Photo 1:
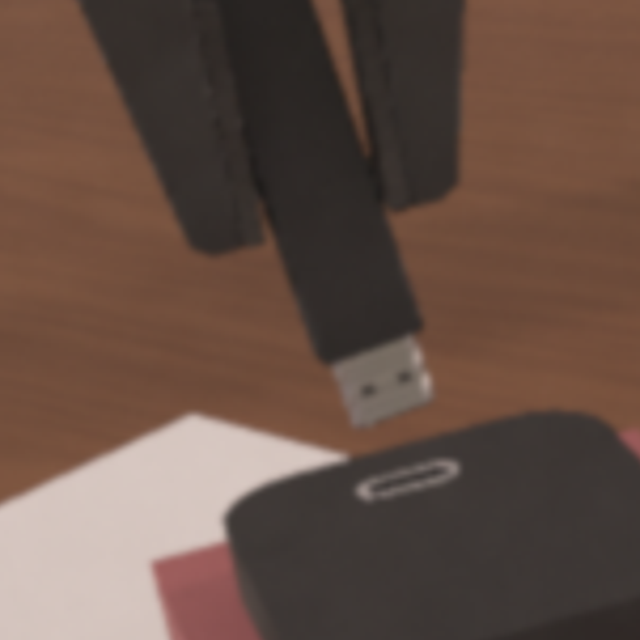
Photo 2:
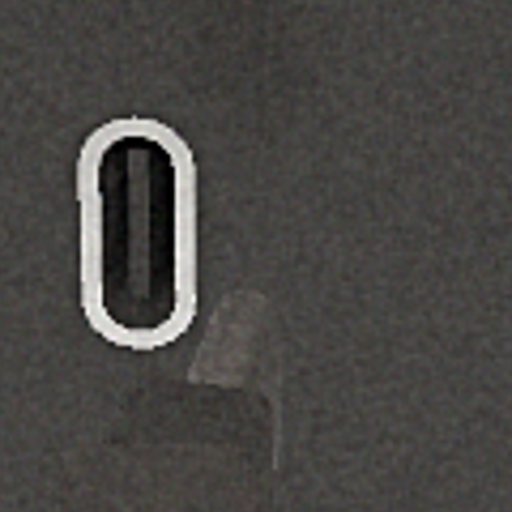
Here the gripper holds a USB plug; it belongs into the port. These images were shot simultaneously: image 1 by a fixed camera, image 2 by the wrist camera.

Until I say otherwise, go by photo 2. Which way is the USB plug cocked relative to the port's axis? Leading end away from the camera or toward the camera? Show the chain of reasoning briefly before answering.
If it were straight, the USB plug would be seen about 32° from end-on
It's seen about 40° from end-on
Its tail end leans 40 - 32 = 8° away from the camera, so its leading end points toward the camera
Answer: toward
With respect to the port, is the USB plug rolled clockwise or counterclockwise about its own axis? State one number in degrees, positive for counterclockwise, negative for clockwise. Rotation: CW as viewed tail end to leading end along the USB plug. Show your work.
Across its leading end, its midline runs from (217, 370) to (282, 379)
Matched to the port, that would run from (217, 371) to (282, 379)
So it's rolled about 1° clockwise
Answer: -1
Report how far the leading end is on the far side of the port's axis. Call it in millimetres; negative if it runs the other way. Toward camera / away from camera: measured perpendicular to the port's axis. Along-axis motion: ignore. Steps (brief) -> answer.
Photo 2: leading end at (249, 375), port at (137, 234)
Photo 1: leading end at (395, 413), port at (408, 480)
Let g be the gap along the axis, d the offset away from photo 2's camera, and s the offset to the right in photo 2
s ≈ 5.0 mm
In photo 2 it looks 4.5 mm out along the axis: 0.5 g + 0.86 d - 0.02 s = 4.5
In photo 1 it looks 6.4 mm out along the axis: 0.92 g - 0.01 d - 0.38 s = 6.4
Solving: g = 9.0 mm, d = 0.1 mm
Answer: +0.1
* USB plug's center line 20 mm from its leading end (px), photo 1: (326, 216)
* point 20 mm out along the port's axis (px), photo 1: (368, 290)
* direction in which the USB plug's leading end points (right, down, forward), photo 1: [0.30, 0.91, 0.28]
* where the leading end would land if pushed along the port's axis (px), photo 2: (264, 254)
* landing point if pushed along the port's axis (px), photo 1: (413, 499)
